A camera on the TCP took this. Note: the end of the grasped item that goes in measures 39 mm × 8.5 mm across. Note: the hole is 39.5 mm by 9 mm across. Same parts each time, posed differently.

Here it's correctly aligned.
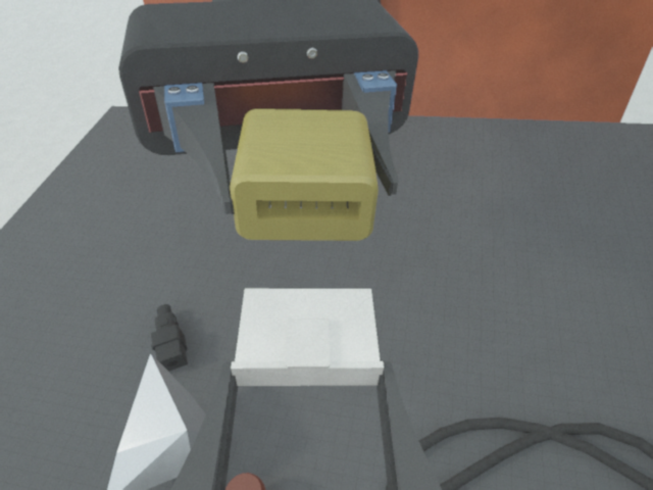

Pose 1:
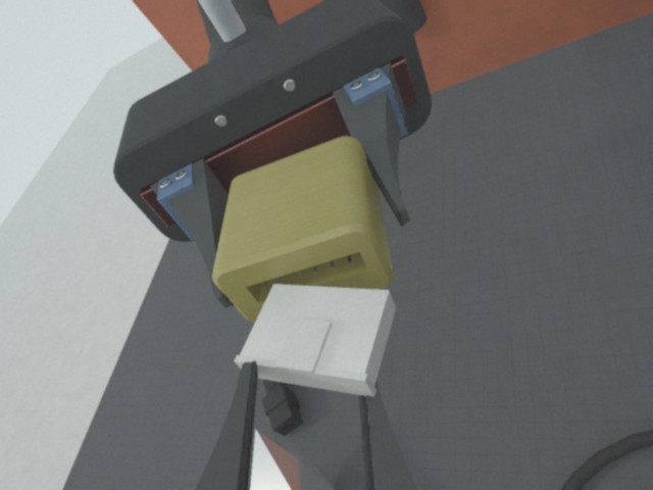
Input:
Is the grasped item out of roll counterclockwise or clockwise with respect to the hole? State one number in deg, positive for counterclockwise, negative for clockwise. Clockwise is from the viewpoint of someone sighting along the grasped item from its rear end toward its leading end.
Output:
-3
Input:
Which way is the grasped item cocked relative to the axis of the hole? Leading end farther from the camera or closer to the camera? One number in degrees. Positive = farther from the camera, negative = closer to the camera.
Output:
-8
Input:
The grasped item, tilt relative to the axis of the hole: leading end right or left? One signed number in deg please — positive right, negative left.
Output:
19
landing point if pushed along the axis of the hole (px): (331, 275)
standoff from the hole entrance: 7.9 mm

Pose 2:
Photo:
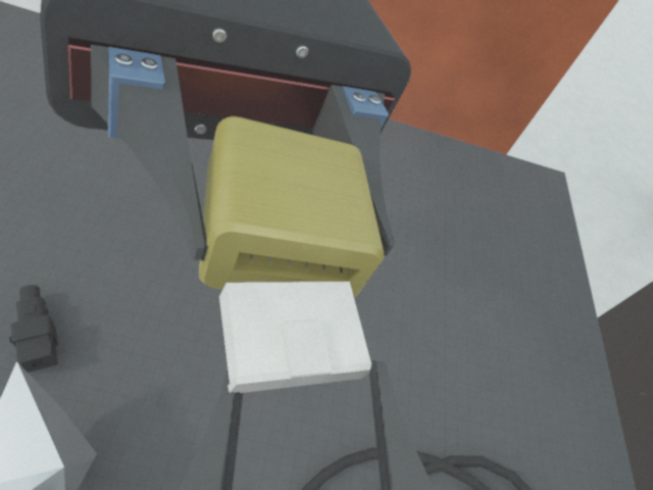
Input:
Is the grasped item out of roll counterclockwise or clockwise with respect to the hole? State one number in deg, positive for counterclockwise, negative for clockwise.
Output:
-1
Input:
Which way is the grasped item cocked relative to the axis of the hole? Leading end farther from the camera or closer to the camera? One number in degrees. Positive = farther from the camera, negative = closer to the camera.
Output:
-10
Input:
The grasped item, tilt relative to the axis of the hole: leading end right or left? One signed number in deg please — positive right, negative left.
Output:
-7
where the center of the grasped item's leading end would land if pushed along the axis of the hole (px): (285, 267)
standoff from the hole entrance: 7.8 mm

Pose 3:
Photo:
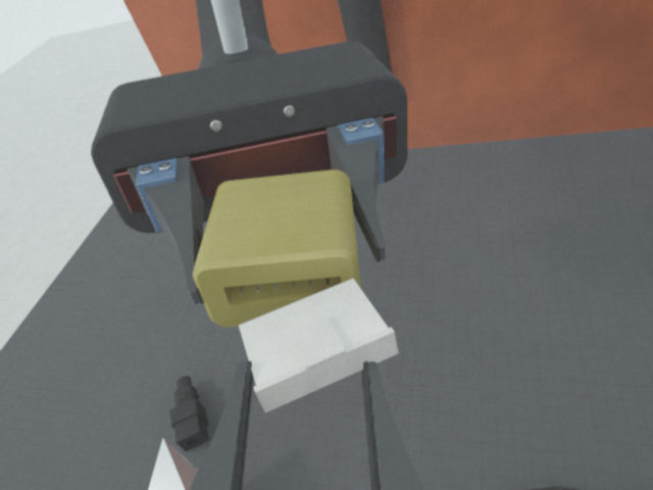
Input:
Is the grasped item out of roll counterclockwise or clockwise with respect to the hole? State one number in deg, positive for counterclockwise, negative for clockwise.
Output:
5
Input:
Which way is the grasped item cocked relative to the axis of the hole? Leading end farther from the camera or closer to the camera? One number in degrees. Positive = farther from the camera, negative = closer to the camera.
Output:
11
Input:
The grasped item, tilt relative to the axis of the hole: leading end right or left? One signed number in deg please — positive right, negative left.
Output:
-18
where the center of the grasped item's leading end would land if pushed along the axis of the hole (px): (301, 289)
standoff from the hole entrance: 9.6 mm

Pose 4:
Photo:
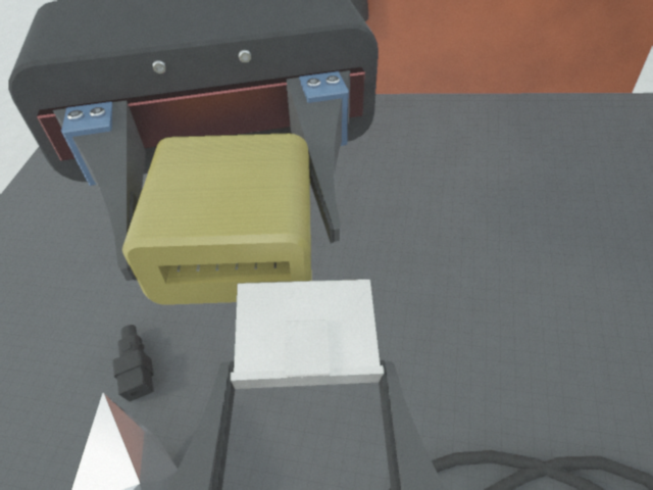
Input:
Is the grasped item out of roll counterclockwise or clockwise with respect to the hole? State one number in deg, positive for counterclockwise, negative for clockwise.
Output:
-3
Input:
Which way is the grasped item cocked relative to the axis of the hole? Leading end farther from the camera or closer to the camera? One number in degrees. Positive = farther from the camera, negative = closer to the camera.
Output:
-11
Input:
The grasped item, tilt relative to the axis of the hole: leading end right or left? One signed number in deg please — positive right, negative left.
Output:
-3
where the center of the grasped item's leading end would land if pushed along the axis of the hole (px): (304, 273)
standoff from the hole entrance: 5.5 mm

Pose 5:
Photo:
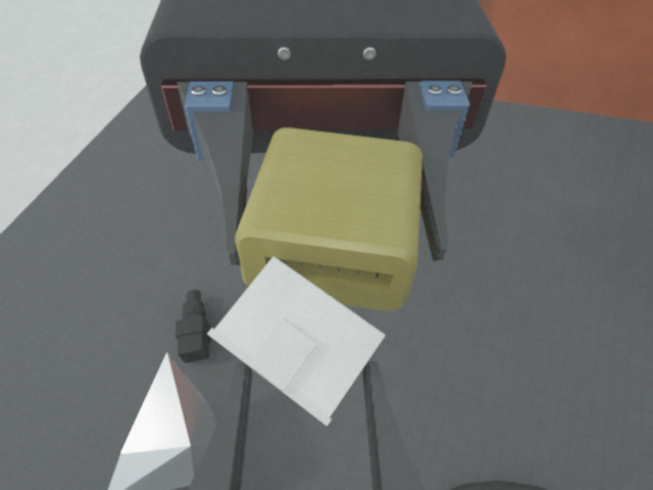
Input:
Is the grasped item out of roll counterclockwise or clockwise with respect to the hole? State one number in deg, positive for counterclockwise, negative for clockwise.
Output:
-7
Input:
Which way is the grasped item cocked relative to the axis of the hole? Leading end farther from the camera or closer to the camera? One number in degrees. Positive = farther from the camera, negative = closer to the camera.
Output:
-21
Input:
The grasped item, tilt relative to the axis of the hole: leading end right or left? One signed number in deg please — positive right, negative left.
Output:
25
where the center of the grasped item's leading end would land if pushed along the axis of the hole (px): (333, 270)
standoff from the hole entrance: 10.3 mm

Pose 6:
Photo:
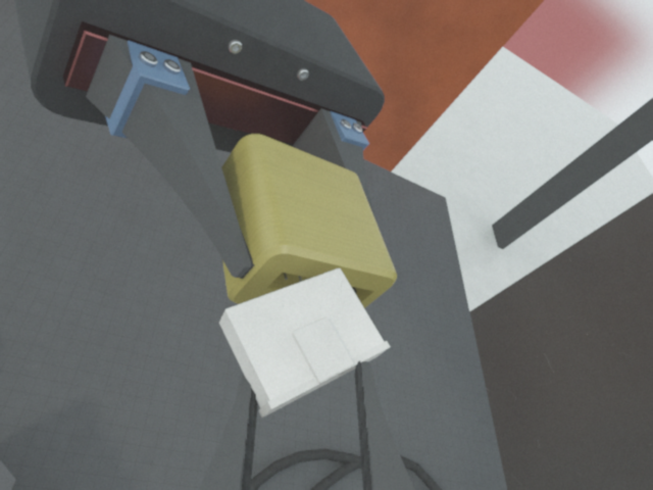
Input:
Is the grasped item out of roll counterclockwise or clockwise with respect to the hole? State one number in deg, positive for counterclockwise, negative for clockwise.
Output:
18
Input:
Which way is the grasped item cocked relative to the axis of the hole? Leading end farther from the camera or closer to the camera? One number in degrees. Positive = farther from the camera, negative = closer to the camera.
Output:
-15
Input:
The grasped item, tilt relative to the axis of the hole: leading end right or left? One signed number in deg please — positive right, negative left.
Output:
-14
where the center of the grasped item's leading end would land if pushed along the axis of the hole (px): (277, 272)
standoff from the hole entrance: 7.4 mm

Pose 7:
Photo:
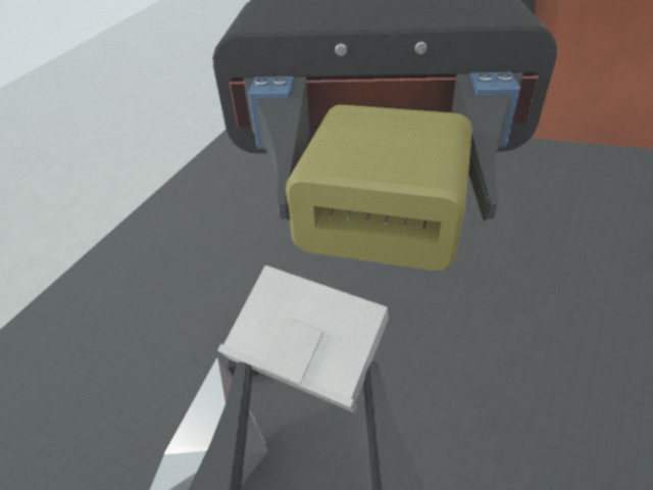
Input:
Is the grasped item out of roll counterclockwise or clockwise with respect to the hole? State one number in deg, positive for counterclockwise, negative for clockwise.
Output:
0
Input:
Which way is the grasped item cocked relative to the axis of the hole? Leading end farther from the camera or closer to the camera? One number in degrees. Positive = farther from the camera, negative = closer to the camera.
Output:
-24
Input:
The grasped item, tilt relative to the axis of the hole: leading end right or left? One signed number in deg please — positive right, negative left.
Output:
5
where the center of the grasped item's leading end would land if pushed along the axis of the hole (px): (343, 243)
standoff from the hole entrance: 21.9 mm
